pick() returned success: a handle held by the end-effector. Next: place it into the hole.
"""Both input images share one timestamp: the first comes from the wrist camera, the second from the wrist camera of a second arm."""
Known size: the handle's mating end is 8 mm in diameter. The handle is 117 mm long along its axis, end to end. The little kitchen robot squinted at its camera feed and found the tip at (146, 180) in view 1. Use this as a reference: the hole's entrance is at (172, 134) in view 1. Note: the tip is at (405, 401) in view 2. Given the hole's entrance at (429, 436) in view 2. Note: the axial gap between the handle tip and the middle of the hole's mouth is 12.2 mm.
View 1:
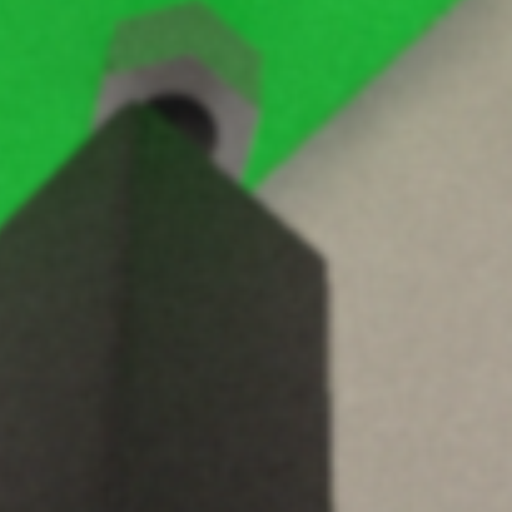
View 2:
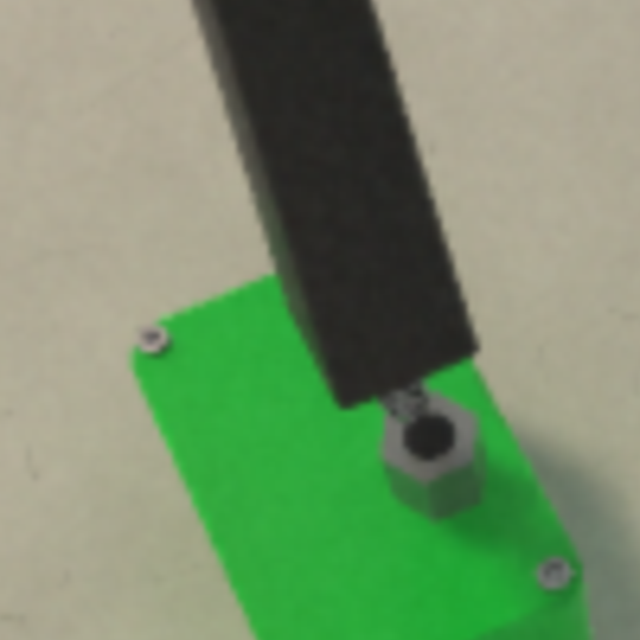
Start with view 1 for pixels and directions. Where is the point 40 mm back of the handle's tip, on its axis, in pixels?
(135, 415)

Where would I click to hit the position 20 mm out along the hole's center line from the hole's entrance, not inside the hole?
(159, 235)

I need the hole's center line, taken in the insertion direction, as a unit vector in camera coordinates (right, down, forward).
[0.05, -0.42, 0.91]

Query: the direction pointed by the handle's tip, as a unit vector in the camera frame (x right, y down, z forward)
[0.00, -0.38, 0.93]

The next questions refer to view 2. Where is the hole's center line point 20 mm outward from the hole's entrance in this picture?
(409, 366)

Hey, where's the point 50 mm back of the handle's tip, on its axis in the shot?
(333, 168)

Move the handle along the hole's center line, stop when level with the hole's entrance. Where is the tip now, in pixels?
(417, 442)

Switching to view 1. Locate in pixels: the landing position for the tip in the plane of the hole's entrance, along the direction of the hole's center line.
(155, 121)

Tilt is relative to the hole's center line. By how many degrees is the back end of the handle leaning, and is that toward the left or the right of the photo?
2.4°, toward the right.

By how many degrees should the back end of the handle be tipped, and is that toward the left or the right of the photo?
2.4°, toward the left.

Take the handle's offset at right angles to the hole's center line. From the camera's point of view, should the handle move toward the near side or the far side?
Toward the far side.

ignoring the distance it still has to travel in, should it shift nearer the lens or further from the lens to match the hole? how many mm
further from the lens, 1 mm

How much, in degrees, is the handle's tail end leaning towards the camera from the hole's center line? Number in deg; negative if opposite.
+2.8

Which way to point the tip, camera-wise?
Toward the camera.

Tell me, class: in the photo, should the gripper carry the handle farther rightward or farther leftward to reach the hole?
It should carry it farther rightward.

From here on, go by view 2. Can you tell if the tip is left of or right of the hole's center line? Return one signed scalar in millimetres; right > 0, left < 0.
-2
